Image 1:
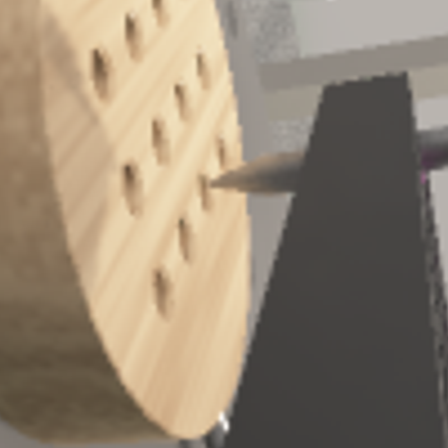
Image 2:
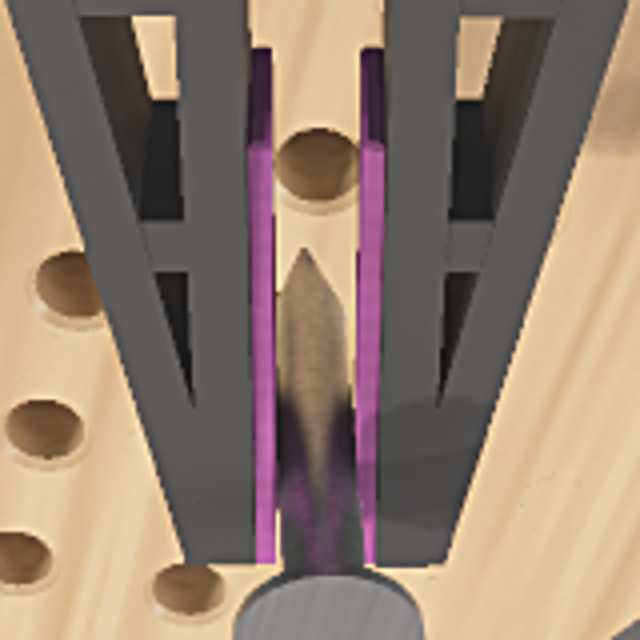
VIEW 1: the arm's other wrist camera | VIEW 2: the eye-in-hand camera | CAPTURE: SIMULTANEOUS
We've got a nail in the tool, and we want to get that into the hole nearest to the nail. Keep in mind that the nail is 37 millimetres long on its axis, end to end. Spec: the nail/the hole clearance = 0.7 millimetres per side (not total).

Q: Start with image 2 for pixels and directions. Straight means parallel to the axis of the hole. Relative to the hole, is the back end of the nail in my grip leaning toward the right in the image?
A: Yes
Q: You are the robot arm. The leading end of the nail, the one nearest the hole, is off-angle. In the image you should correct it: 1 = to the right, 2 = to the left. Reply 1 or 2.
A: 1
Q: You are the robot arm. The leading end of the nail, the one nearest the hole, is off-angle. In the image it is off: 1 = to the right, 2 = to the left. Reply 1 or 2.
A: 2
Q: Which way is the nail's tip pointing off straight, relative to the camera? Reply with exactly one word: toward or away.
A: away
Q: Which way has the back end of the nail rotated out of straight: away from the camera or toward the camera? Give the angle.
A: Toward the camera, 2°
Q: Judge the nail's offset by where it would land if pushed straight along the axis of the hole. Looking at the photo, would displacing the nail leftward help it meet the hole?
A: No
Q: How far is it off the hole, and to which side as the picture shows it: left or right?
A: 1.0 mm to the left
